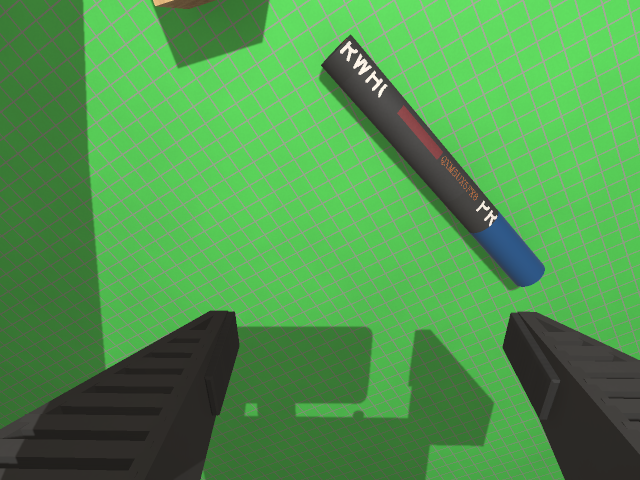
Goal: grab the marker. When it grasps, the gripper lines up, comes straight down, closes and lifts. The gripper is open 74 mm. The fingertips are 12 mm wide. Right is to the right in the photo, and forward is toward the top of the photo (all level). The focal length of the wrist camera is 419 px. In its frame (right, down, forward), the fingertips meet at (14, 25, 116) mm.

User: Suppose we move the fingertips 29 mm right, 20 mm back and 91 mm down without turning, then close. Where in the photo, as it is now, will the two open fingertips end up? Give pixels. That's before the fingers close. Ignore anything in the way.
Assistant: (336, 242) and (488, 241)

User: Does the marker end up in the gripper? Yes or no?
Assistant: No

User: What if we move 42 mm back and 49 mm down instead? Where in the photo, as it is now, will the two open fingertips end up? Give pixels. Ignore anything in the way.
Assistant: (269, 330) and (443, 331)

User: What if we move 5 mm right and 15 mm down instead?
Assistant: (263, 297) and (504, 297)

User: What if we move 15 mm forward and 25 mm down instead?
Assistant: (249, 239) and (485, 239)

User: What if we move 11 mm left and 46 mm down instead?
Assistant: (233, 249) and (430, 249)
